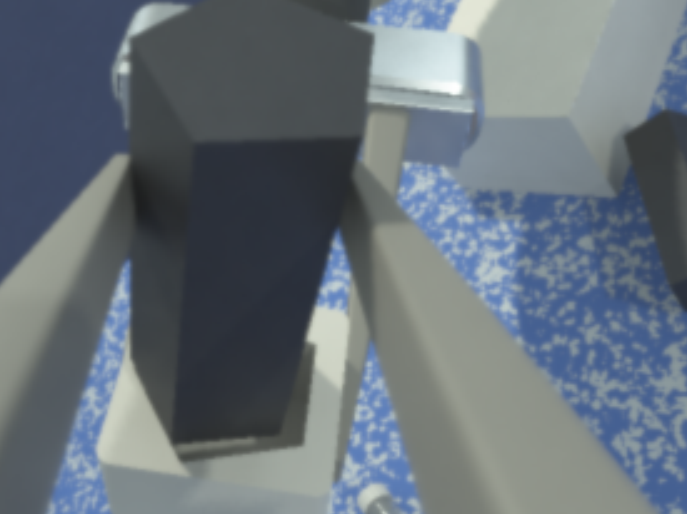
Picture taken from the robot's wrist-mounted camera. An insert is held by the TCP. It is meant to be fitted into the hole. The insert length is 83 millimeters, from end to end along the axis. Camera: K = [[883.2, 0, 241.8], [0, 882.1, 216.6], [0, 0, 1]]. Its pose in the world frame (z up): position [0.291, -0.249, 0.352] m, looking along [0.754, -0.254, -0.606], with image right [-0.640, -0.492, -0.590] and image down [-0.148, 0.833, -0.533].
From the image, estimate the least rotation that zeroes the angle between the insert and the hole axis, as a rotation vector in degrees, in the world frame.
[-2, 5, 2]

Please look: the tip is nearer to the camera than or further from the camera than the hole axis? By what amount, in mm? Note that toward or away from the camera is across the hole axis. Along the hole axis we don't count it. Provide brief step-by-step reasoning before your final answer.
Tip at (216, 374), hole at (230, 381)
Gap along the axis ≈ 2.2 mm
Pushed straight in, it lands at (216, 379)
Its miss has a component of 1.8 px further from the camera
Scale that way ≈ 4.1 px/mm
Offset = 1.8 / 4.1 = 0.4 mm
So: Further, 0.4 mm

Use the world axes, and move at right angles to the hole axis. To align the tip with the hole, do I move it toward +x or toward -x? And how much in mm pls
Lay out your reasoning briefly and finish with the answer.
Move to the right ≈ 2.8 mm, along [-0.62, -0.51, -0.60]
Move further from the camera ≈ -0.4 mm, along [0.64, -0.77, -0.01]
x: 2.8 × -0.62 + -0.4 × 0.64 = -2.0 mm
So: -x, 2.0 mm

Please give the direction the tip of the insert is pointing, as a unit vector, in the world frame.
[0.54, 0.39, -0.75]

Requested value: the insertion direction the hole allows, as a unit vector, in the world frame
[0.45, 0.39, -0.80]

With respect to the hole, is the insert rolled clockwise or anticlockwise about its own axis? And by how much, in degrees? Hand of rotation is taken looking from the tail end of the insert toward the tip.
0 degrees

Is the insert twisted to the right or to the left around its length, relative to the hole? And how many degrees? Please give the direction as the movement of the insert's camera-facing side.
0 degrees

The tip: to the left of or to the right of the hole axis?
Left

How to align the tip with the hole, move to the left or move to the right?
Right

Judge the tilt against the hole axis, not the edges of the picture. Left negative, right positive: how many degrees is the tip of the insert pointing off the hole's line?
-5°

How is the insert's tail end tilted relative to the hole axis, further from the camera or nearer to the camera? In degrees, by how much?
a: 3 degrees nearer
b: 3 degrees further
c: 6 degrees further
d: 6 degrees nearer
a

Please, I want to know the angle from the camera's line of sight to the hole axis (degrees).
32 degrees

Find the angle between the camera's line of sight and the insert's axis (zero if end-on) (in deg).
31 degrees

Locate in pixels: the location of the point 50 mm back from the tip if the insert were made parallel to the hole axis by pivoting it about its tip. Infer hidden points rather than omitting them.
(212, 207)

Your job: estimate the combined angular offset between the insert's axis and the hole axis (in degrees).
6 degrees
